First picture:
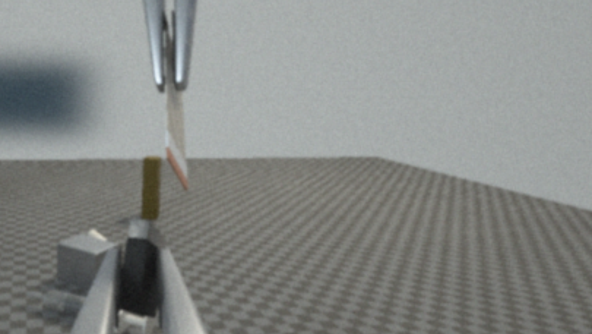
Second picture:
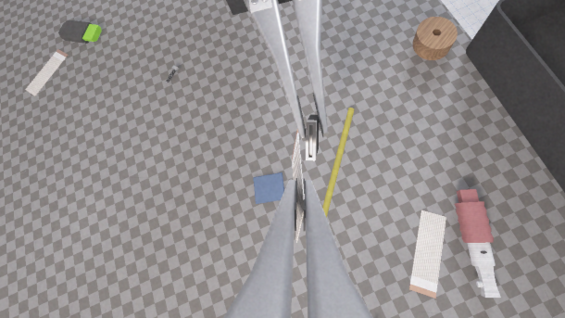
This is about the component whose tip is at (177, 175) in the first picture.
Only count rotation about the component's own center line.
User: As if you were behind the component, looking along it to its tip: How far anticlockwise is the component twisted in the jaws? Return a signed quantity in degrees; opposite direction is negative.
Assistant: -9
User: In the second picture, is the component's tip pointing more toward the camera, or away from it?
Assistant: Away
